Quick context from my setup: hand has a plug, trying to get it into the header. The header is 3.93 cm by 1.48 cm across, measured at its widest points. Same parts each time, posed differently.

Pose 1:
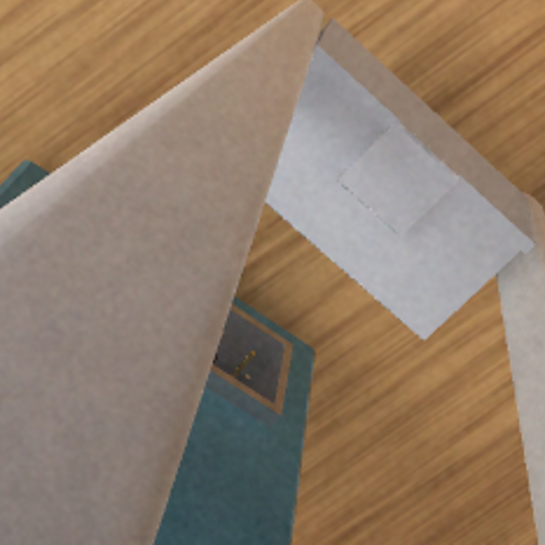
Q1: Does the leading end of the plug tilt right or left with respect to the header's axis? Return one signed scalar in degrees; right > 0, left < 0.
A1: -5

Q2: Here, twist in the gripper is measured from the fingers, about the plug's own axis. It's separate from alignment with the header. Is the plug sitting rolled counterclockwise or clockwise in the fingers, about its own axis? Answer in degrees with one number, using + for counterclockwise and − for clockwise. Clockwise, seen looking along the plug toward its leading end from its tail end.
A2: -4

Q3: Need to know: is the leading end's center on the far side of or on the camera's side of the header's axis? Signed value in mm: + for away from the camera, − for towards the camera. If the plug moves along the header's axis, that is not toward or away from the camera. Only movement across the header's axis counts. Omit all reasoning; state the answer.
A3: -5.1

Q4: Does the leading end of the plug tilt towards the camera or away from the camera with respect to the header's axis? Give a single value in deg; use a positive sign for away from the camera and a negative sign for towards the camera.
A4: 1

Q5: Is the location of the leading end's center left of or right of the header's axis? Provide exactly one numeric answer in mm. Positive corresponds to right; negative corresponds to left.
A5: 9.7

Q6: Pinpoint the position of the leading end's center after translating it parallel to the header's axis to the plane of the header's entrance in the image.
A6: (212, 363)

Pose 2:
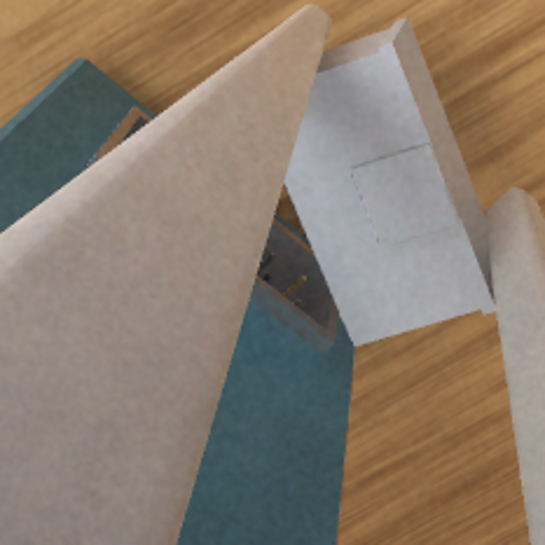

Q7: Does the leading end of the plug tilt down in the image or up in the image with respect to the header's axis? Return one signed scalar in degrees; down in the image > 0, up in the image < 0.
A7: -26

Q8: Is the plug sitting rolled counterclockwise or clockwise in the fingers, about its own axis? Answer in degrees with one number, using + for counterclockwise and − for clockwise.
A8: -8

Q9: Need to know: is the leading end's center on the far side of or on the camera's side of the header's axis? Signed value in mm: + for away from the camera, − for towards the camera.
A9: 1.4

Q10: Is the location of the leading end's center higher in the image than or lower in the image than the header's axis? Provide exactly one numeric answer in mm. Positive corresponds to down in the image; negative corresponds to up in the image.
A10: 6.6

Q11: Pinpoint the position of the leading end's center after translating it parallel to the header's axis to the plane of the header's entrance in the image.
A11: (266, 249)

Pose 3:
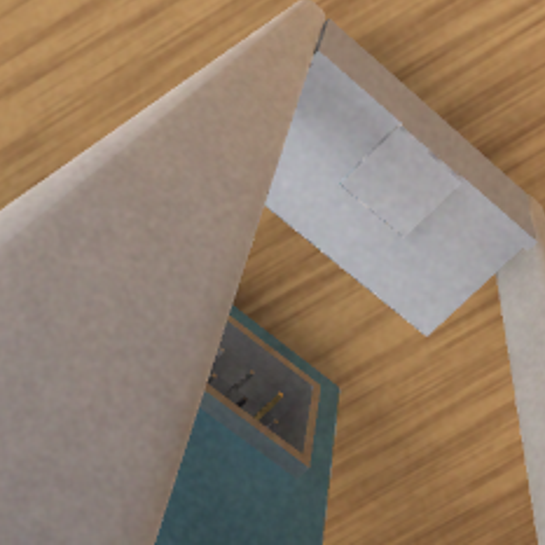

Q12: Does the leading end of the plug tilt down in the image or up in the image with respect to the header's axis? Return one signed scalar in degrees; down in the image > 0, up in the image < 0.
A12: 0

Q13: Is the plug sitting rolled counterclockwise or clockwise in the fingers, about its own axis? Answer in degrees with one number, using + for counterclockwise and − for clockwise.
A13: 0

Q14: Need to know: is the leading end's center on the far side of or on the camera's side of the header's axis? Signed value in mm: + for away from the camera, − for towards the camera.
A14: 0.0

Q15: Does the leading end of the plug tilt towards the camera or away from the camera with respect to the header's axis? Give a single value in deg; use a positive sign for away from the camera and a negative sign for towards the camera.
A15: 0

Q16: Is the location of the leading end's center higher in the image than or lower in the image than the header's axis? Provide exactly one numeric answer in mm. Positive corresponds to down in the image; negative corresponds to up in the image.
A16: 0.0

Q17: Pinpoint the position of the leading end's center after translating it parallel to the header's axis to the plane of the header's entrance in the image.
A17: (209, 343)

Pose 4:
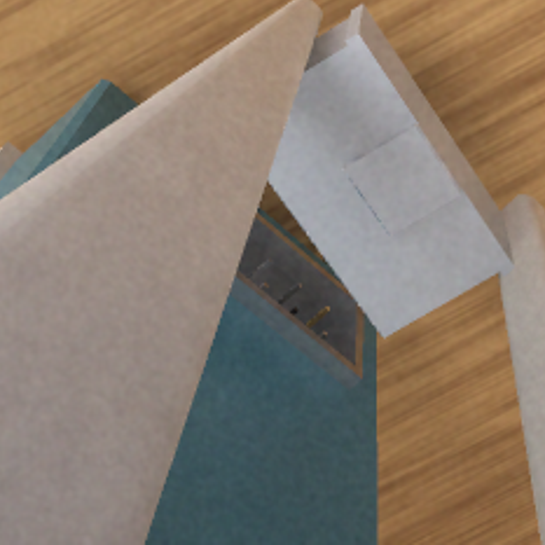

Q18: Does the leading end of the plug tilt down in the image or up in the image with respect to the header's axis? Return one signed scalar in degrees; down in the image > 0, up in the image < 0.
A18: -11

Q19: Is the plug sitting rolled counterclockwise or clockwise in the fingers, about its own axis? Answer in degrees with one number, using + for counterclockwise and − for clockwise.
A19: 0

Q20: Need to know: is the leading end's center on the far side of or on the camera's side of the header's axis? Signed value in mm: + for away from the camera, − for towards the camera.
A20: 0.0

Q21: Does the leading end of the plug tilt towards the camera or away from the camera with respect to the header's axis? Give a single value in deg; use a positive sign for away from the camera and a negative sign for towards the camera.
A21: -4

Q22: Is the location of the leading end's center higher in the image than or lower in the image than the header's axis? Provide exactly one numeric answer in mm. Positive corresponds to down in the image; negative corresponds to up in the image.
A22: 0.0

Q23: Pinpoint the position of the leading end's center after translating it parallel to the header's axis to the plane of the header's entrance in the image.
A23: (260, 253)

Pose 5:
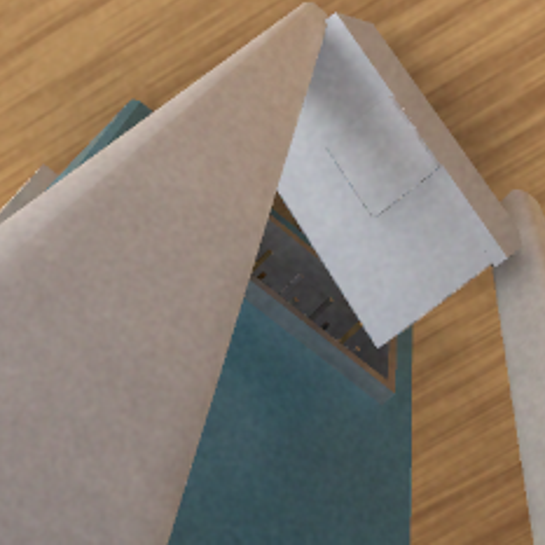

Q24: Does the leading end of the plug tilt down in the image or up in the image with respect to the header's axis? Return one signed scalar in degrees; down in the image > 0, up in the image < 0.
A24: -6

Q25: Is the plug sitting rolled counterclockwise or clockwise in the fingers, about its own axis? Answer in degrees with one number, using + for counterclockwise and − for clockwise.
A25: -29

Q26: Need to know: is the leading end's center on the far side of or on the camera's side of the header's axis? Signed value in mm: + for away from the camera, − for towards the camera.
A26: 0.6

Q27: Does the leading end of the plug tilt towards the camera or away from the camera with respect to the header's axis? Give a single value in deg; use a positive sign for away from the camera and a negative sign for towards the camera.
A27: -3

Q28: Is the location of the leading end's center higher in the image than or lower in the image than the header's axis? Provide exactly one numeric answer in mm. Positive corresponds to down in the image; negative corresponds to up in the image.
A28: -2.1

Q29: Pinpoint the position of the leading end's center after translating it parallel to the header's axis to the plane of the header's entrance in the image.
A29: (281, 255)
